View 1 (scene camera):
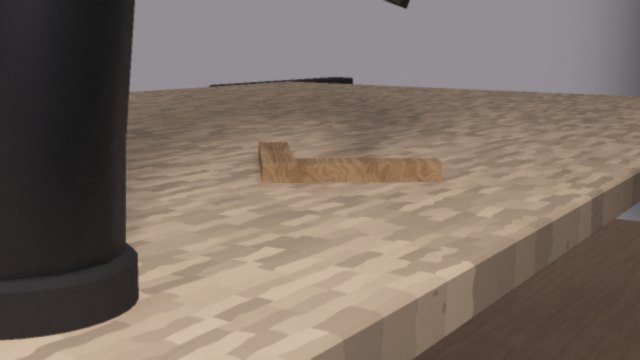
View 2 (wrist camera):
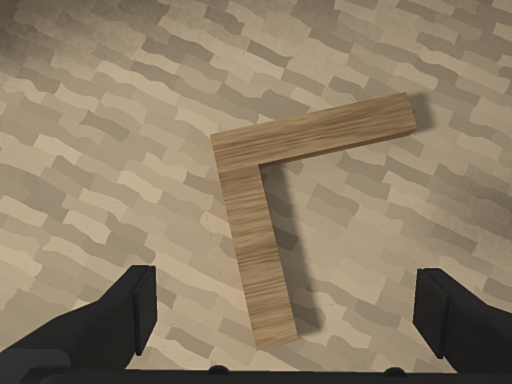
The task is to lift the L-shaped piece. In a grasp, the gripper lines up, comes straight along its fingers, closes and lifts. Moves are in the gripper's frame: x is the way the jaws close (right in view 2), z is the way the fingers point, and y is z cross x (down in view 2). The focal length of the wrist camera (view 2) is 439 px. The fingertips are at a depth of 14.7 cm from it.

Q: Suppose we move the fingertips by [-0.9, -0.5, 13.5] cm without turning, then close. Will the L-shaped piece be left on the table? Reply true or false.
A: false

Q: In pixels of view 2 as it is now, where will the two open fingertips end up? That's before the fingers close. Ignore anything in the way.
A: [190, 196] and [326, 198]

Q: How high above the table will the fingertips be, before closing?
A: 0.7 cm
